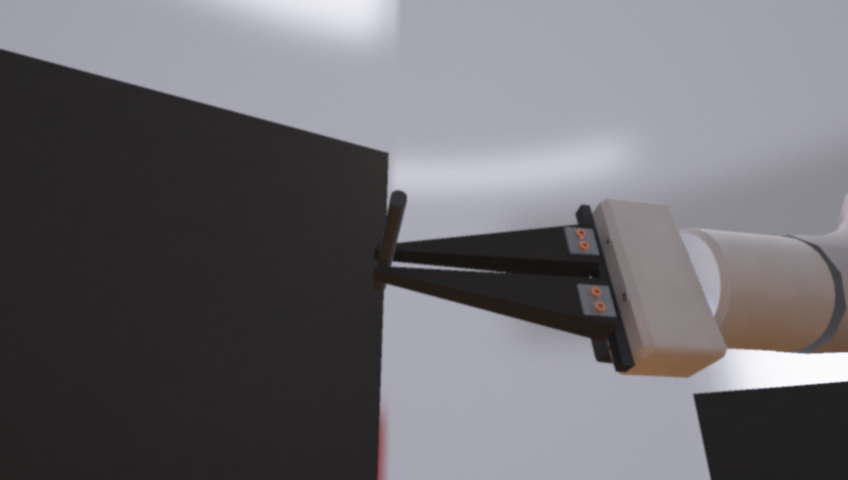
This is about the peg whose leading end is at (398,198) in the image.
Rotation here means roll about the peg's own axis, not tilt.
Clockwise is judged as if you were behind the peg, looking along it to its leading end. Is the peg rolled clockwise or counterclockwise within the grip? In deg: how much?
5° counterclockwise
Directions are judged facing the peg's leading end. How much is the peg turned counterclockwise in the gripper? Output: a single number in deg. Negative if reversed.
-5
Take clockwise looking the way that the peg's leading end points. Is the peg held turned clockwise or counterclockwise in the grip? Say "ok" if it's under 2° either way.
Counterclockwise
